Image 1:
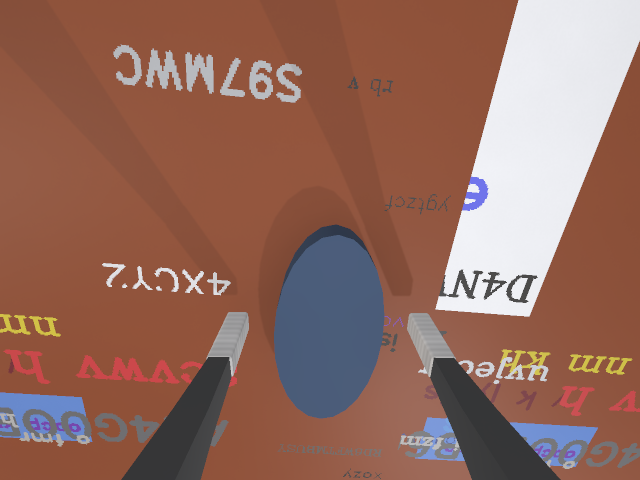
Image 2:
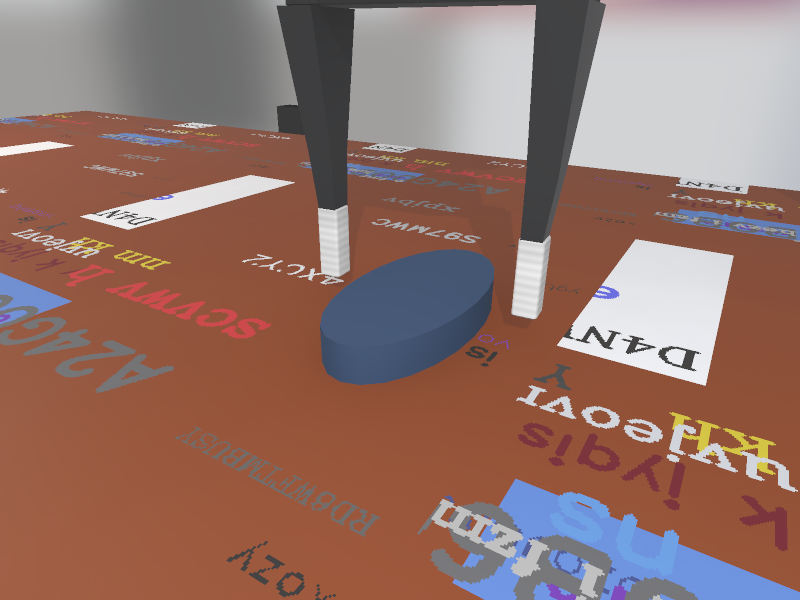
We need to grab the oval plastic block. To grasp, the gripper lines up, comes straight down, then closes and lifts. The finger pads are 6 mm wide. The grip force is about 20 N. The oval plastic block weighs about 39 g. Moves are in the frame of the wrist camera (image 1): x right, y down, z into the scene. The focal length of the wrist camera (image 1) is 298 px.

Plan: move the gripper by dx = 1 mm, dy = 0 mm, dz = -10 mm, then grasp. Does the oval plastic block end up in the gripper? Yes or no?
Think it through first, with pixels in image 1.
Open fingertips: (244, 328) and (417, 329)
Their height above the table: 20 mm
Way in: clear.
Between the pads: nothing. They close 6 mm short of it.
Answer: No
